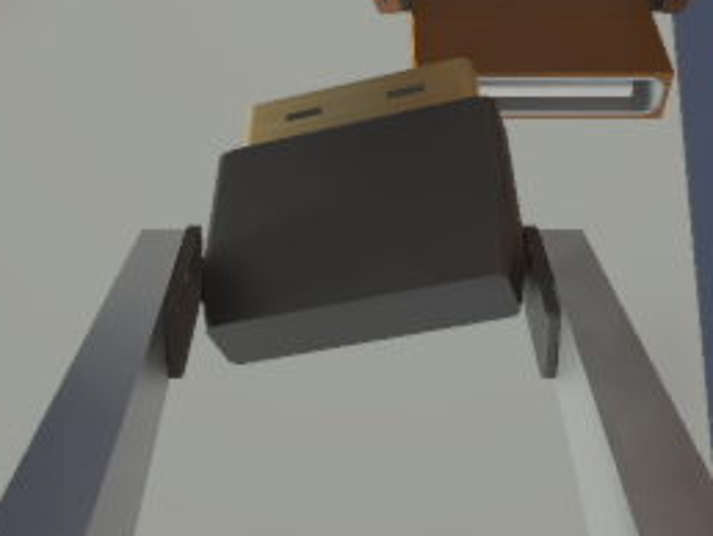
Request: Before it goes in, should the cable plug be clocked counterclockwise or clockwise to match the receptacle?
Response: clockwise
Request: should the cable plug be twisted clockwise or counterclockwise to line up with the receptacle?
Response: clockwise
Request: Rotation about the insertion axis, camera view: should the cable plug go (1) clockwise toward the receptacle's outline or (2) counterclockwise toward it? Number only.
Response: 1
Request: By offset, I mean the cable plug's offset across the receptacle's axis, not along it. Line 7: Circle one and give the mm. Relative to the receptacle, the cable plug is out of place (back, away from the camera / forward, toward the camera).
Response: Forward, toward the camera, 5.0 mm
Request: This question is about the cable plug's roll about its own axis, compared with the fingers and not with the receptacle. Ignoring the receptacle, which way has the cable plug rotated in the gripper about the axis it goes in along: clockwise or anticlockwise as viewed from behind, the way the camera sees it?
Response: anticlockwise
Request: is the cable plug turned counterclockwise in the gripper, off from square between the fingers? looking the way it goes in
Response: yes
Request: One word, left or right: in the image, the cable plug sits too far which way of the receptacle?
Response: left
